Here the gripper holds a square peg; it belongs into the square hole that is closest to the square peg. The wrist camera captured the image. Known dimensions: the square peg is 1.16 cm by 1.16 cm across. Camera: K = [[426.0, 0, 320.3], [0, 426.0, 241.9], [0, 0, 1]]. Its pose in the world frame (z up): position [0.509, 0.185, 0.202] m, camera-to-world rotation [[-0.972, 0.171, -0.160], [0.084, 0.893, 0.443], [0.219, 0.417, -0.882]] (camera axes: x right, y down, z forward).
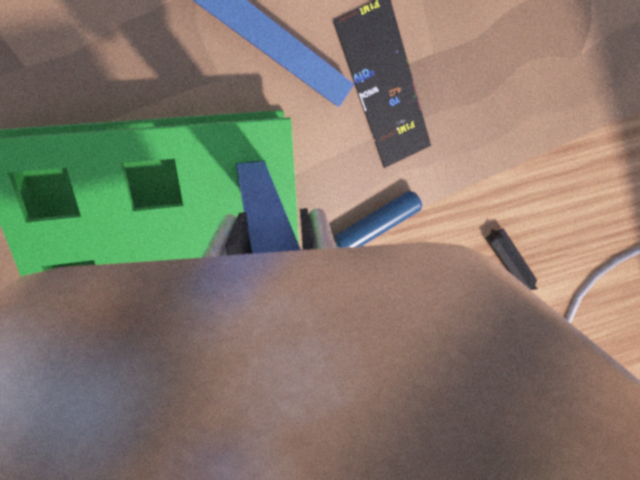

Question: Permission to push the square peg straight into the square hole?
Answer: Yes. It's lined up and straight, so push it straight in.
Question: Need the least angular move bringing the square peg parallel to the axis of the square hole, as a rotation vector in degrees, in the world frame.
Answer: [0, 0, 0]
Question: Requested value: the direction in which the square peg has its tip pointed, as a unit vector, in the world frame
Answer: [0.00, 0.00, -1.00]
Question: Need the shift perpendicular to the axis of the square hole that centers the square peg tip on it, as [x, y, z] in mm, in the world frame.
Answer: [0.0, 0.1, 0.0]
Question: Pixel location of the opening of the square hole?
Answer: [252, 176]
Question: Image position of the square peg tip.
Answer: [252, 175]
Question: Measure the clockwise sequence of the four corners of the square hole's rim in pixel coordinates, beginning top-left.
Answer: [236, 163], [265, 160], [267, 188], [239, 191]
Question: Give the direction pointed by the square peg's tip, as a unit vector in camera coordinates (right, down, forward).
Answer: [-0.22, -0.42, 0.88]
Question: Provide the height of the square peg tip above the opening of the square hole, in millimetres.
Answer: 0.1
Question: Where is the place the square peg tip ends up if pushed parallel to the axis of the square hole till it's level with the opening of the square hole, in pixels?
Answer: [252, 175]
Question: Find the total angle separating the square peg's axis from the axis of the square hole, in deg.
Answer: 0
